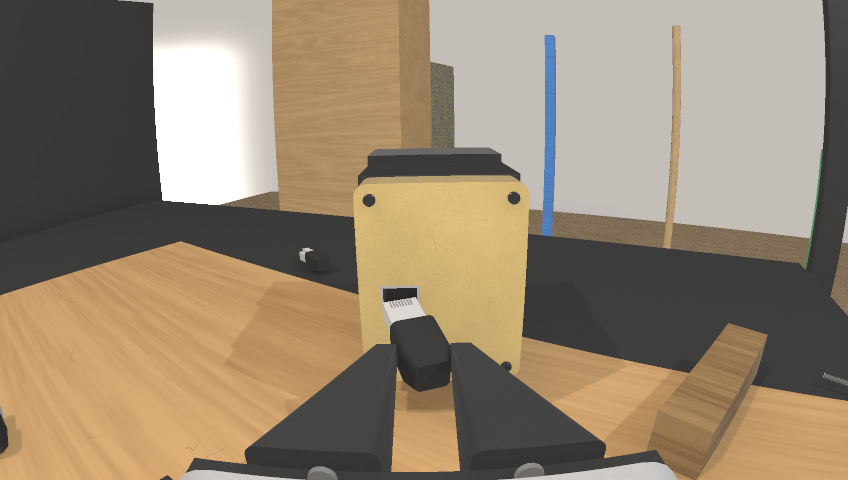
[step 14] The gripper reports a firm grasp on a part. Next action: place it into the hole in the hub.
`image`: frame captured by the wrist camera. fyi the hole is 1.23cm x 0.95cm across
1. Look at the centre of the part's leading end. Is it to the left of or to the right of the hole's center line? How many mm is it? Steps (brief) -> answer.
Tip at x=399, y=307, hole at x=400, y=297
Gap along the axis ≈ 8.8 mm
Pushed straight in, it lands at x=400, y=297
Its miss has a component of 0.0 px left
Scale that way ≈ 2.78 px/mm
Offset = 0.0 / 2.78 = 0.0 mm
Answer: 0.0 mm
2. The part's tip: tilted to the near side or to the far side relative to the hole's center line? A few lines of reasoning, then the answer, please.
Tip at x=399, y=307
30 mm back along its center line: x=427, y=365
If it were straight, that would be at x=394, y=349
The difference has a component of 15.9 px to the far side
At about 2.98 px/mm, that's 15.9 / 2.98 = 5.3 mm
Its tail end leans asin(5.3 / 30) = 10° that way, so its tip points to the near side
Answer: near side
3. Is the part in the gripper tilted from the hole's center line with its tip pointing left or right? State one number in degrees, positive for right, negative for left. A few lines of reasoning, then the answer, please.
Tip at x=399, y=307
30 mm back along its center line: x=427, y=365
If it were straight, that would be at x=394, y=349
The difference has a component of 34.2 px right
At about 3.48 px/mm, that's 34.2 / 3.48 = 9.8 mm
Its tail end leans asin(9.8 / 30) = 19° that way, so its tip points left
Answer: -19
